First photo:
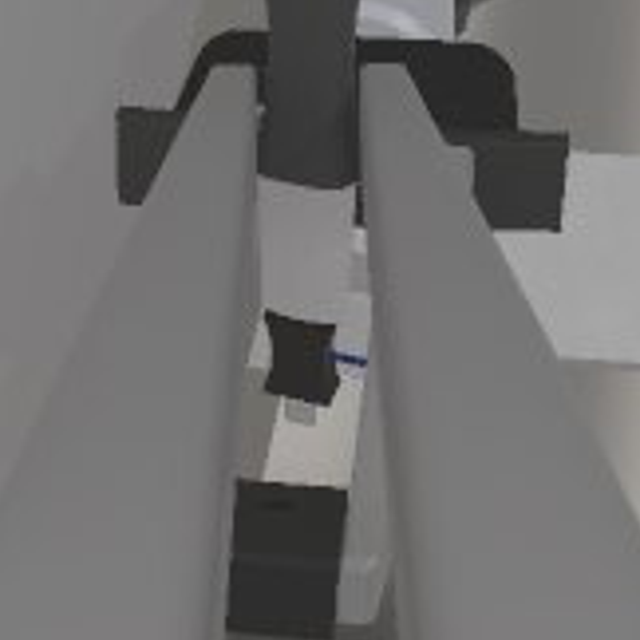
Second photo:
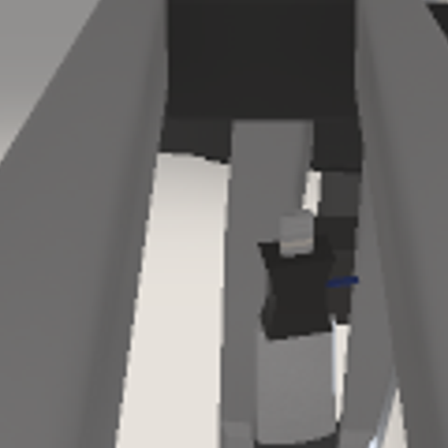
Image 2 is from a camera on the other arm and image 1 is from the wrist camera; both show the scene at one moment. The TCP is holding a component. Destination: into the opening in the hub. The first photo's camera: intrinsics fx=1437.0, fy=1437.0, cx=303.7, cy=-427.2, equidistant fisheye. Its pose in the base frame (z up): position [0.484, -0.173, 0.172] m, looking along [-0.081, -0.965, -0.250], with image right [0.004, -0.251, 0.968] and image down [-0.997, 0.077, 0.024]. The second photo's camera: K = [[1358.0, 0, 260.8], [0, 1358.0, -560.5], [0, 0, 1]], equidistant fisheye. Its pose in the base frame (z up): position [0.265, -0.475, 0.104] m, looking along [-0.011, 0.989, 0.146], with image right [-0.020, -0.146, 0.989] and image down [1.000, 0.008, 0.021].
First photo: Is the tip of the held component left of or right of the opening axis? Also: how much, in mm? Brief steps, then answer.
Leading end at (300, 421), opening at (275, 503)
Gap along the axis ≈ 17.0 mm
Pushed straight in, it lands at (297, 511)
Its miss has a component of 22.6 px right
Scale that way ≈ 7.31 px/mm
Offset = 22.6 / 7.31 = 3.1 mm
Answer: 3.1 mm right
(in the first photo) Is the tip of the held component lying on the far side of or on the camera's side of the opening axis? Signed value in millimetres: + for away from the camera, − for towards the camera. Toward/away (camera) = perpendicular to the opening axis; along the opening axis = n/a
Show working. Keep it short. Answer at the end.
The first photo: leading end at (300, 421), opening at (275, 503)
The second photo: leading end at (296, 212), opening at (271, 103)
Let g be the gap along the axis, d the offset away from the first photo's camera, and s the offset to the right in the first photo
s ≈ 3.1 mm
In the first photo it looks 11.5 mm out along the axis: 0.74 g + 0.67 d - 0.01 s = 11.5
In the second photo it looks 14.5 mm out along the axis: 0.89 g + 0.46 d + 0.04 s = 14.5
Solving: g = 16.9 mm, d = -1.5 mm
Answer: -1.5
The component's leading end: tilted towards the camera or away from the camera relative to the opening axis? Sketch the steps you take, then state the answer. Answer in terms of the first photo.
If it were straight, the component would be seen about 51° from end-on
It's seen about 44° from end-on
Its back end leans 51 - 44 = 7° towards the camera, so its leading end points away from the camera
Answer: away
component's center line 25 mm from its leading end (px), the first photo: (304, 284)
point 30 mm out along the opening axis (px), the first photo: (278, 337)
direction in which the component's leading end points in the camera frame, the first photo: [-0.02, 0.98, 0.22]
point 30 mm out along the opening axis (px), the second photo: (270, 298)
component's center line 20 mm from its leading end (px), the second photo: (296, 321)
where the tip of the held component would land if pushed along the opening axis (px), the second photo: (297, 98)
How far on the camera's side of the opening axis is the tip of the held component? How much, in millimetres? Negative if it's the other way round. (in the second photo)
-1.4
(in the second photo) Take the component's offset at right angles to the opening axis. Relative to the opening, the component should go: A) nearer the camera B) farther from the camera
A
